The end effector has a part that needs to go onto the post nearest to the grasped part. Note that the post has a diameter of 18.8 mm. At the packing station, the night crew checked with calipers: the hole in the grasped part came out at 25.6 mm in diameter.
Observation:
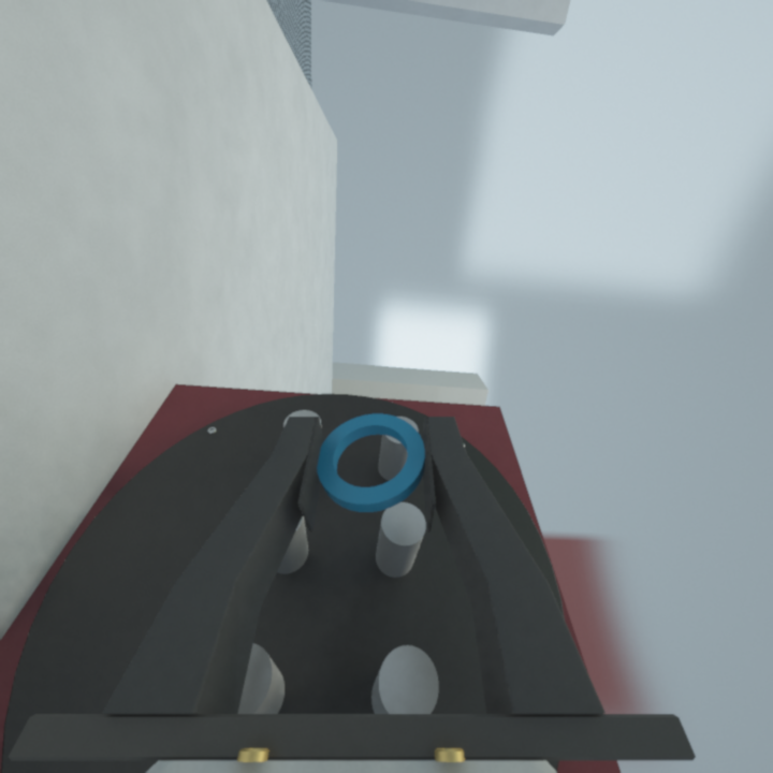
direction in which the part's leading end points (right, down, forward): [0.12, 0.73, 0.68]
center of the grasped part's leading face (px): (372, 462)
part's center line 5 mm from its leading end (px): (370, 454)
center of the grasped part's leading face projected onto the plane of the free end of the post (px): (367, 514)
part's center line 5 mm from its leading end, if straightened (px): (373, 454)
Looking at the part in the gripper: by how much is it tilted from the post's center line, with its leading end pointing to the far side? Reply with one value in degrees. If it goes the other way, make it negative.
2
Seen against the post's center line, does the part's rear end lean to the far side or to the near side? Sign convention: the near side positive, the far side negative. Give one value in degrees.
2
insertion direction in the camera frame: [-0.10, 0.73, 0.68]
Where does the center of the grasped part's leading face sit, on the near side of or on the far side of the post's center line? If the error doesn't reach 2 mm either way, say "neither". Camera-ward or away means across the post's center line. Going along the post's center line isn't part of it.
neither
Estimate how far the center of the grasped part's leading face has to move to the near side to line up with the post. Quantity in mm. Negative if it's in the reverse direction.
0
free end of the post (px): (403, 523)
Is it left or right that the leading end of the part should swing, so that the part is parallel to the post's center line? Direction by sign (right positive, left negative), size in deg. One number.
-13
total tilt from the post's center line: 13°
